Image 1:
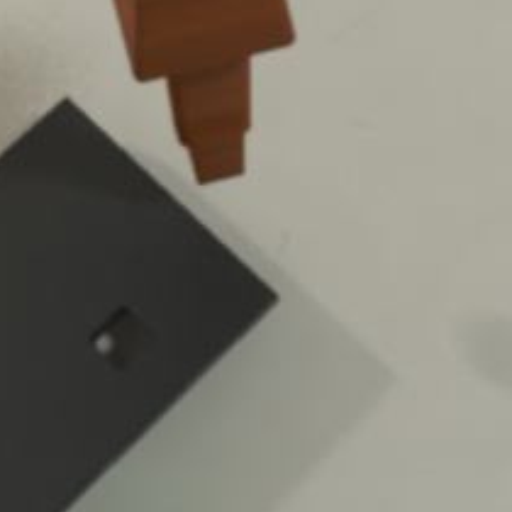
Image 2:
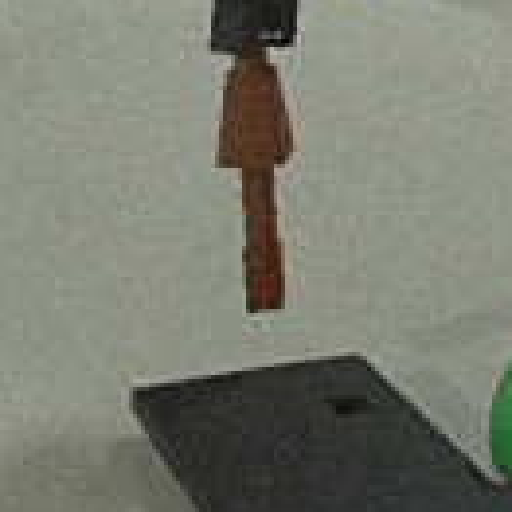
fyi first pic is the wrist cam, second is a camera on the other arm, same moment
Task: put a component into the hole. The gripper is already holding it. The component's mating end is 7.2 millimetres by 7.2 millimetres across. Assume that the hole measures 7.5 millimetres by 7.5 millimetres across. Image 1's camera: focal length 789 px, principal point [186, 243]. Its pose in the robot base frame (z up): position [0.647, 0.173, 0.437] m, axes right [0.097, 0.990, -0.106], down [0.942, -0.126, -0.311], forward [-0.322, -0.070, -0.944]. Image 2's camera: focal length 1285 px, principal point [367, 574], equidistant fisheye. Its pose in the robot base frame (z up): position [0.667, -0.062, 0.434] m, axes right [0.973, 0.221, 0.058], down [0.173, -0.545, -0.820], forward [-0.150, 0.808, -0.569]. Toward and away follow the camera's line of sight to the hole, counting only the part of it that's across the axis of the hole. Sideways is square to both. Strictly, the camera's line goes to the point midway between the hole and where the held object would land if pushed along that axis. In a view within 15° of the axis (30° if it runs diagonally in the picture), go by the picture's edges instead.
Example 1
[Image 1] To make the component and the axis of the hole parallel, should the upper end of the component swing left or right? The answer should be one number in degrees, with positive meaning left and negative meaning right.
3

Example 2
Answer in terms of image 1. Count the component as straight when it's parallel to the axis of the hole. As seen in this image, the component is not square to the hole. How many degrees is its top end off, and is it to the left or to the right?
3 degrees, to the right

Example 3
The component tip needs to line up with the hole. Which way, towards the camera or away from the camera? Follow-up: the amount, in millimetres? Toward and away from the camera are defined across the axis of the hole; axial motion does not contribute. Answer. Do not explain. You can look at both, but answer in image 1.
towards, 16 mm

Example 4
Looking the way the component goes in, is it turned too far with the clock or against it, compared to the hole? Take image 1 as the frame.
With it

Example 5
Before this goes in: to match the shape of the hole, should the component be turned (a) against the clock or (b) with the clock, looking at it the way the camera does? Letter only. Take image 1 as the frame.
a

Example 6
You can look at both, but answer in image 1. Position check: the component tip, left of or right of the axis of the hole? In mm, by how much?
right, 23 mm

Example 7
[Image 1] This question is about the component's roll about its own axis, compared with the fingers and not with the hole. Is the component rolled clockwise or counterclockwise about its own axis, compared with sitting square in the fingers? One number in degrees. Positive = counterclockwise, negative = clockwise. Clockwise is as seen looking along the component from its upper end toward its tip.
14

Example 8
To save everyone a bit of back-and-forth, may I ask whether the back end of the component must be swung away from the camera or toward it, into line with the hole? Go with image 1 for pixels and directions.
Toward

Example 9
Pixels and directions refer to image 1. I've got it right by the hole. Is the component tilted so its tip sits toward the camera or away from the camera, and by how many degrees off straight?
Tip toward the camera, 5°

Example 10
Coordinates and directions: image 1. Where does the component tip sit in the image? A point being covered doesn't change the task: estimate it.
[215, 160]

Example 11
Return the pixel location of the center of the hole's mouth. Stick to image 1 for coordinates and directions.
[121, 337]

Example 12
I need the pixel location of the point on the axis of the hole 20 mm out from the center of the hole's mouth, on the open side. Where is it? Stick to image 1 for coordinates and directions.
[92, 306]

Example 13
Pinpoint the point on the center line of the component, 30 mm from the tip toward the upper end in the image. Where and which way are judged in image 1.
[202, 24]

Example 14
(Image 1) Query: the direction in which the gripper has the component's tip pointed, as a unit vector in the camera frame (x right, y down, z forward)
[0.08, 0.41, 0.91]

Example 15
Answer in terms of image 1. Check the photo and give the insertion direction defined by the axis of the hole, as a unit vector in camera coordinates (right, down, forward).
[0.11, 0.31, 0.94]

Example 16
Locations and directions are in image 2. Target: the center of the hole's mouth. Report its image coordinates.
[349, 404]

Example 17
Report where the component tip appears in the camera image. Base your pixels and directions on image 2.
[266, 305]

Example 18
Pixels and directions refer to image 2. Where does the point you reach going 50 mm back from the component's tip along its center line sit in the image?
[250, 63]

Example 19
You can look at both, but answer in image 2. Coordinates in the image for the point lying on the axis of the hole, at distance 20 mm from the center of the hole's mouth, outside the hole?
[355, 309]

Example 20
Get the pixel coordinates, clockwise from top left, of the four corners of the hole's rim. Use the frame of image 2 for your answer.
[324, 399], [359, 393], [375, 410], [340, 416]

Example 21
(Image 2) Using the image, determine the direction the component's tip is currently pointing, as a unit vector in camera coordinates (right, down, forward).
[0.03, 0.85, 0.52]

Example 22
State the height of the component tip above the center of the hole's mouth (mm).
11 mm

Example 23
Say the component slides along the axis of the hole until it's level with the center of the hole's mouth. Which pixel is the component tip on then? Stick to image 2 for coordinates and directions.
[265, 352]

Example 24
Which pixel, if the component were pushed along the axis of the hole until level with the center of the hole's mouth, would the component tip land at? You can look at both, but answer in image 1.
[220, 187]

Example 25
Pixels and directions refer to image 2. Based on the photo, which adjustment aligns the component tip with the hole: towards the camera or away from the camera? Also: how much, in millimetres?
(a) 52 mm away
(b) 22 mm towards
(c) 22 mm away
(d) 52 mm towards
b

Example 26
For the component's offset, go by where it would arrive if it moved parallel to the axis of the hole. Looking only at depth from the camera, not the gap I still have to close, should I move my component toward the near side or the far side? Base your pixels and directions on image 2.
Toward the near side.
